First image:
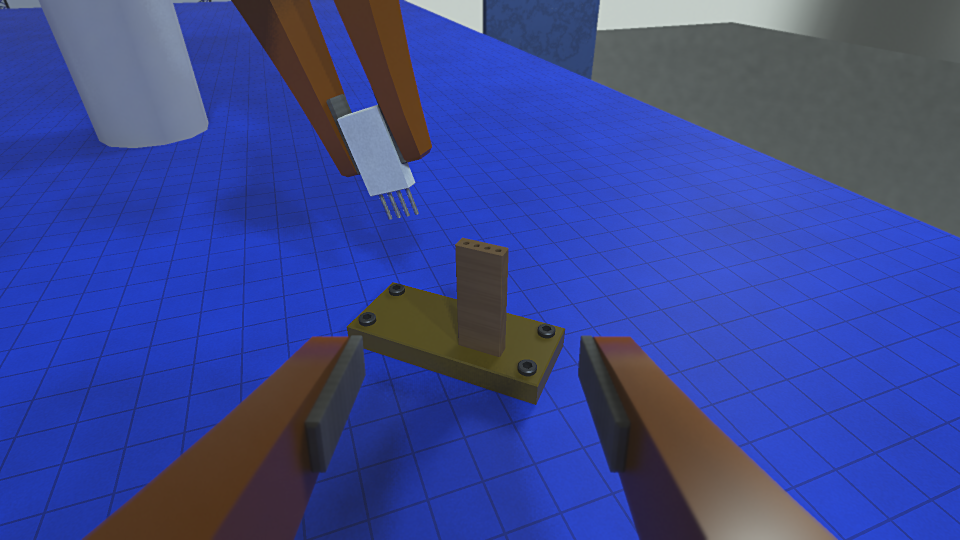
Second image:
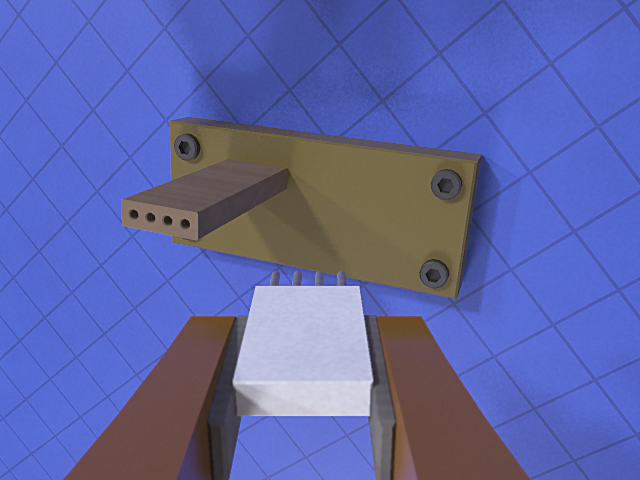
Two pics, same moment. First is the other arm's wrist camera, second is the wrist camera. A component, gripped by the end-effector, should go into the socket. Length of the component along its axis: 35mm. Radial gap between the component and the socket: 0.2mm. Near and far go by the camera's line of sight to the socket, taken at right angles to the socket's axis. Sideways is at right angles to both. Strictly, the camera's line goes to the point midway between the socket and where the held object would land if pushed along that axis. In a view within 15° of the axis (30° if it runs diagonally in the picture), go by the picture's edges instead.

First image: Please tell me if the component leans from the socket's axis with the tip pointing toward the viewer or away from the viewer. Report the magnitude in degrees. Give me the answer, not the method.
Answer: 10 deg toward
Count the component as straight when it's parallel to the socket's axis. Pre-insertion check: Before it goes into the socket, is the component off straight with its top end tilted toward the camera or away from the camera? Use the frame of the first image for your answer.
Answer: Its top end is tilted 10° away from the camera.
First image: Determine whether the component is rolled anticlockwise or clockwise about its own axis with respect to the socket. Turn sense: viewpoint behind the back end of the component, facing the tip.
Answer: Anticlockwise
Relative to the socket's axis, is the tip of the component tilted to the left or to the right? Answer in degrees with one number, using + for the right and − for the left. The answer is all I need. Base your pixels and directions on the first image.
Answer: 17
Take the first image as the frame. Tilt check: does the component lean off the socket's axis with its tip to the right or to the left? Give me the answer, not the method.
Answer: Right
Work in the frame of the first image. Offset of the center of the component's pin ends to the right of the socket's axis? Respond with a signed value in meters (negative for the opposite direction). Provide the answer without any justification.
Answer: -0.024
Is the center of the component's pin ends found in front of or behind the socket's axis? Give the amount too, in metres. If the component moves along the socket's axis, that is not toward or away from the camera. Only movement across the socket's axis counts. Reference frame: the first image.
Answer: 0.018 m behind
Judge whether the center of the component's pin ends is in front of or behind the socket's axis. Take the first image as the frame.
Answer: Behind
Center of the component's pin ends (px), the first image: [403, 216]
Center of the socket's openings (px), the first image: [481, 246]
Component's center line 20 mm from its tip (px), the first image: [379, 157]
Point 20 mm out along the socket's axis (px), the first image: [481, 184]
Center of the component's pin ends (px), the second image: [308, 274]
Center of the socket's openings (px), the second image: [158, 219]
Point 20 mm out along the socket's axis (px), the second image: [81, 255]
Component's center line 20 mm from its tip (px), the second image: [306, 334]
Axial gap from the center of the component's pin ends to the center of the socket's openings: 0.002 m
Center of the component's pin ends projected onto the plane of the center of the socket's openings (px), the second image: [313, 270]
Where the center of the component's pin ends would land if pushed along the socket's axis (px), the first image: [404, 222]
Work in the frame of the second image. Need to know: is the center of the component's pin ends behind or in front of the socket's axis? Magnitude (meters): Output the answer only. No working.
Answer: 0.020 m in front
